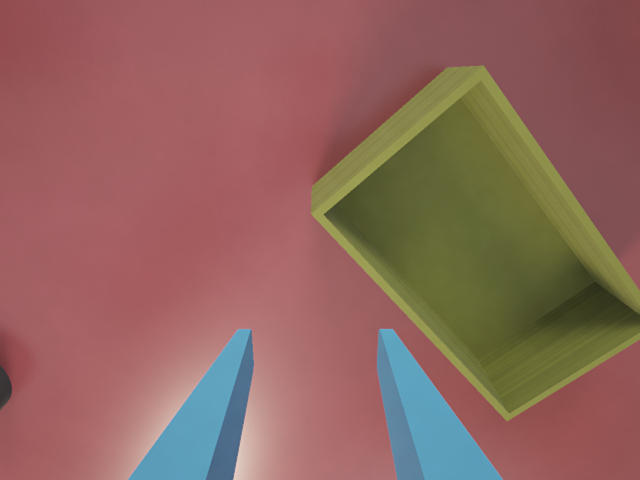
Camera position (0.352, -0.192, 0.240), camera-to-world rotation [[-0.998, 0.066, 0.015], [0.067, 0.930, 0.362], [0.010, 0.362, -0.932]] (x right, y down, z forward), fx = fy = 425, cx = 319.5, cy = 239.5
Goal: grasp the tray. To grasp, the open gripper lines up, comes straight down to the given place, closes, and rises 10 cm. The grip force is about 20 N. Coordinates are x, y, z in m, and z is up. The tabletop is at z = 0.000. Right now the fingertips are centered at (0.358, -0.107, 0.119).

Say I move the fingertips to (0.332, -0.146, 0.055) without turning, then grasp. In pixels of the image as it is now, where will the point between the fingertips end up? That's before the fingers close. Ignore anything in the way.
(366, 182)

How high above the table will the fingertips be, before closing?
0.055 m

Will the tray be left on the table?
Yes.

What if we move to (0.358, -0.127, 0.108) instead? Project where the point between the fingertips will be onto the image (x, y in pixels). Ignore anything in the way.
(311, 278)

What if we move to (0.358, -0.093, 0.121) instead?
(318, 382)
